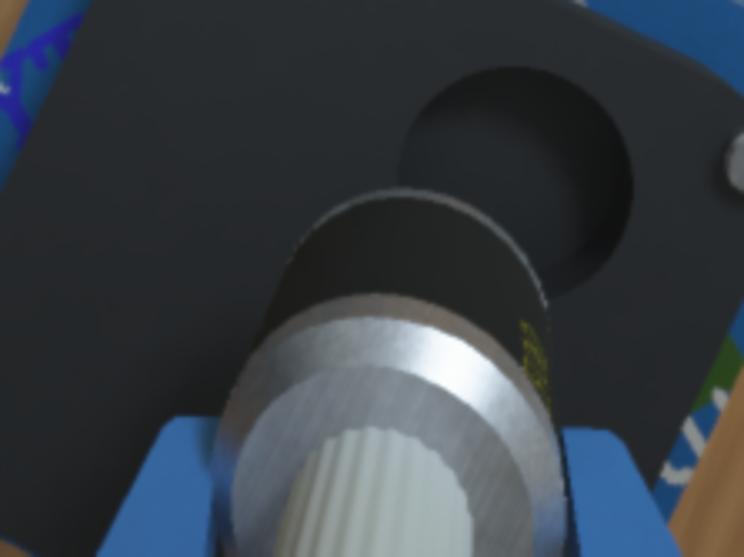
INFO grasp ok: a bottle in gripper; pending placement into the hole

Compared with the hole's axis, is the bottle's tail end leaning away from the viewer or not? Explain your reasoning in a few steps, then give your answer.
Leading end at (413, 313)
20 mm back along its center line: (388, 462)
If it were straight, that would be at (425, 465)
The difference has a component of 8.3 px toward the viewer
At about 14.77 px/mm, that's 8.3 / 14.77 = 0.6 mm
Its tail end leans asin(0.6 / 20) = 2° that way, so its leading end points away from the viewer
So: no
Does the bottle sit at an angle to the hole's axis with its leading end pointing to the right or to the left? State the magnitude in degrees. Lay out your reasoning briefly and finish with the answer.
Leading end at (413, 313)
20 mm back along its center line: (388, 462)
If it were straight, that would be at (425, 465)
The difference has a component of 35.0 px to the left
At about 14.53 px/mm, that's 35.0 / 14.53 = 2.4 mm
Its tail end leans asin(2.4 / 20) = 7° that way, so its leading end points to the right
So: right, 7°
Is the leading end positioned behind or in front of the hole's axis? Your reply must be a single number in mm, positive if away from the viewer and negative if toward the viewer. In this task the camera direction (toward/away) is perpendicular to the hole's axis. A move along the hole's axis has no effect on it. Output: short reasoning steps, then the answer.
Leading end at (413, 313), hole at (514, 184)
Gap along the axis ≈ 17.3 mm
Pushed straight in, it lands at (406, 227)
Its miss has a component of 21.5 px away from the viewer
Scale that way ≈ 9.68 px/mm
Offset = 21.5 / 9.68 = 2.2 mm
So: +2.2
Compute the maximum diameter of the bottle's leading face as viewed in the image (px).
230 px
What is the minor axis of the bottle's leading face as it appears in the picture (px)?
211 px
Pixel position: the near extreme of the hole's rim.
(490, 68)
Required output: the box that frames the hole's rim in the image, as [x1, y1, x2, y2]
[396, 66, 633, 303]
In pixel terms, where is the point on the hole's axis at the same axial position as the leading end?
(541, 263)
